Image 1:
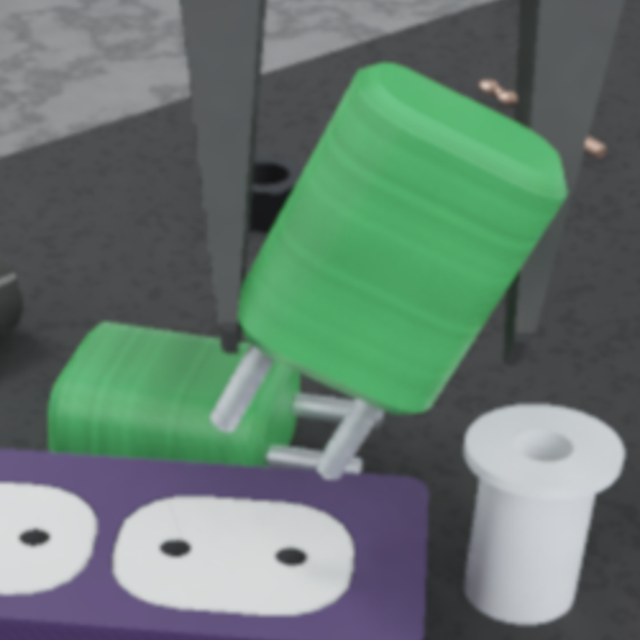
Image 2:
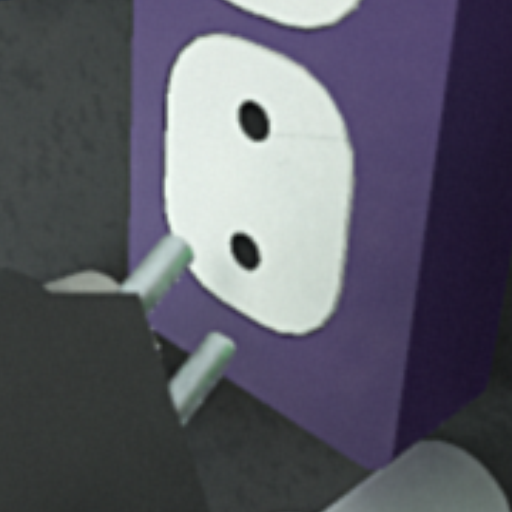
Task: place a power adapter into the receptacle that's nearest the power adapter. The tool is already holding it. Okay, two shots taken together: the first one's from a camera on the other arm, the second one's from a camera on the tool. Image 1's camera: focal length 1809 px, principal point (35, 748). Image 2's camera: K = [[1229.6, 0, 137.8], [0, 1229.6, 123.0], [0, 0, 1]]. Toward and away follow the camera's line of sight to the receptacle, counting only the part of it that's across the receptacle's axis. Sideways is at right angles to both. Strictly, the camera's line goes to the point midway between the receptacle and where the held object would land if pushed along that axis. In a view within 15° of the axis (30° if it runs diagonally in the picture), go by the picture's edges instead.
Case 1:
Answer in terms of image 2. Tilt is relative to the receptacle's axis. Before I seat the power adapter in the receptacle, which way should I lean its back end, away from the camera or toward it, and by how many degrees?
Toward the camera, by 14 degrees.
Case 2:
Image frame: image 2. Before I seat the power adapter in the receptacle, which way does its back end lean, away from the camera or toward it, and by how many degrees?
Away from the camera, by 14 degrees.
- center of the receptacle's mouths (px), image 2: (249, 188)
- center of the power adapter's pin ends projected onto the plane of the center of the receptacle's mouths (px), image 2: (291, 248)
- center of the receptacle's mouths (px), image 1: (233, 552)
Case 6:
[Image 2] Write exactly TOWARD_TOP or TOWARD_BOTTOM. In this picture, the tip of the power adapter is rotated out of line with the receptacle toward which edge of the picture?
TOWARD_TOP
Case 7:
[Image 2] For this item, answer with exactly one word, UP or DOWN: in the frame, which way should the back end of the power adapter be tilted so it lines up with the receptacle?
UP
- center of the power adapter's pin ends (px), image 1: (274, 449)
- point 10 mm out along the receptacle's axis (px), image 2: (193, 215)
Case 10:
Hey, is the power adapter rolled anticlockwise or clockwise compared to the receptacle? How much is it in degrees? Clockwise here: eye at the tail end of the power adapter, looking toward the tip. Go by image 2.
anticlockwise, 2°
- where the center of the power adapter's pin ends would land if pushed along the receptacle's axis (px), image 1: (269, 528)
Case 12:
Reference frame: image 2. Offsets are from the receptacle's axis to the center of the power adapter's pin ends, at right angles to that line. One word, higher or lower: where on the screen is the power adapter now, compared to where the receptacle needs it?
lower
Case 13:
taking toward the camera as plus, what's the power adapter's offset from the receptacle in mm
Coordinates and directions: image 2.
+1.8 mm
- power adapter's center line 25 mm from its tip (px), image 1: (351, 319)
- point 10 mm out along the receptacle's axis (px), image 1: (235, 501)
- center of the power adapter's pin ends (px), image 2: (204, 295)
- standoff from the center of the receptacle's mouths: 15.5 mm
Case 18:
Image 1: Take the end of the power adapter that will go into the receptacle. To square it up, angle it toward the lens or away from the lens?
Away from the lens
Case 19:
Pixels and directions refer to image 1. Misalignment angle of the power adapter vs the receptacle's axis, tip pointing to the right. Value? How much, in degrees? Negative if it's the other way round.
-25
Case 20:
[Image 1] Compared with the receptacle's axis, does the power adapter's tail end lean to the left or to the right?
right
